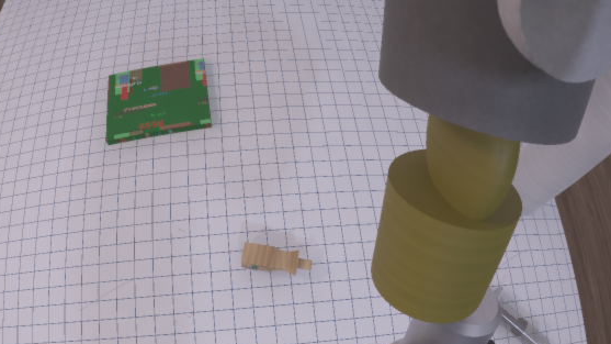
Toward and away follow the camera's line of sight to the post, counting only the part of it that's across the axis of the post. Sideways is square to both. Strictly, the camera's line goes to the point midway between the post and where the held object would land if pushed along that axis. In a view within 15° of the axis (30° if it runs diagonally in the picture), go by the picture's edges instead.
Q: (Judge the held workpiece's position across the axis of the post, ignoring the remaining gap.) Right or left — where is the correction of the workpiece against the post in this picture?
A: Right
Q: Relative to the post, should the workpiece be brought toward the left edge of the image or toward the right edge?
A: It should be brought toward the right edge.
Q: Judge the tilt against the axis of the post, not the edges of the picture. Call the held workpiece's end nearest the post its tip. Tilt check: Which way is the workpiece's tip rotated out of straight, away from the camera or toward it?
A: The tip is rotated 1.7° away from the camera.
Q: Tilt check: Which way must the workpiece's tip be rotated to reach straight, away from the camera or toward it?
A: The tip must be rotated 1.7° toward the camera.
